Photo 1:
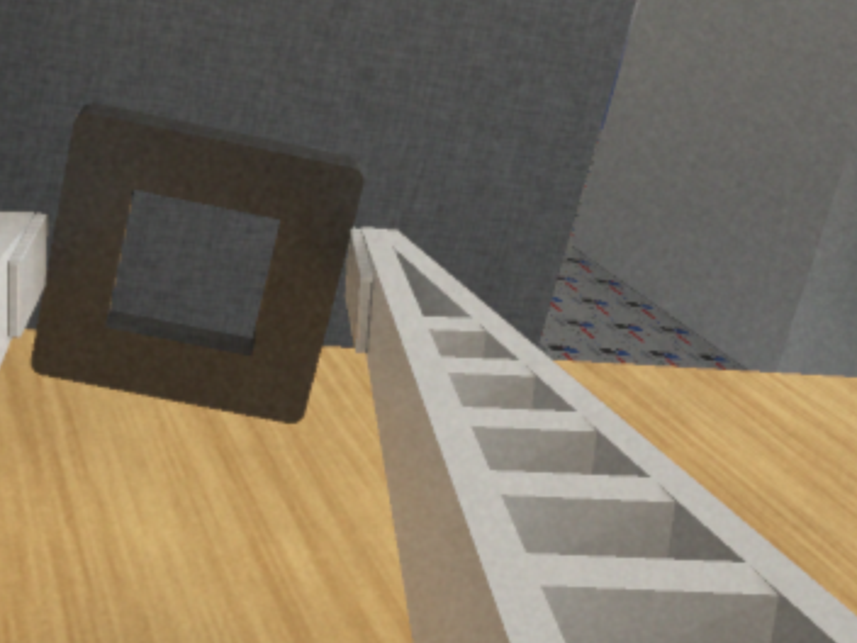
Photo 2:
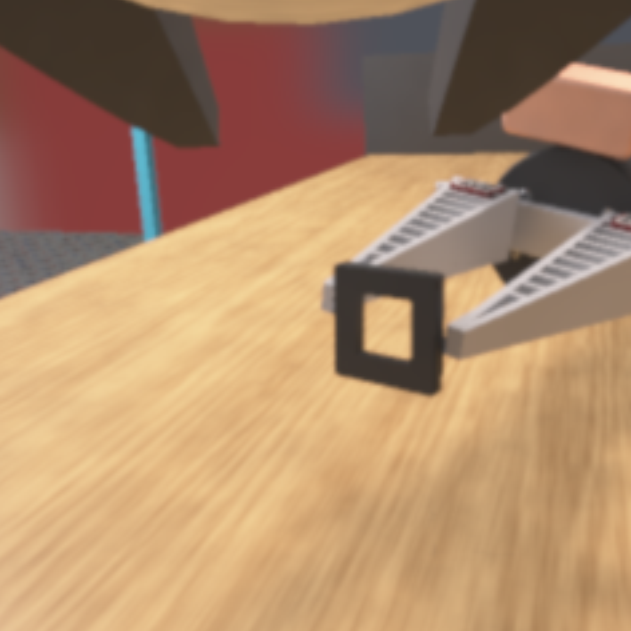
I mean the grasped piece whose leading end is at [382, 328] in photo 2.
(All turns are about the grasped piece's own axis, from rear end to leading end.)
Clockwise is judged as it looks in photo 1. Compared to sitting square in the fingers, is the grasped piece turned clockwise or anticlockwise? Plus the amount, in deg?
9° clockwise
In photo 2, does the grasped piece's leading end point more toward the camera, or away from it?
Toward
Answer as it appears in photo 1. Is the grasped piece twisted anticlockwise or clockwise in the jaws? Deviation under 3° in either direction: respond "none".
Clockwise
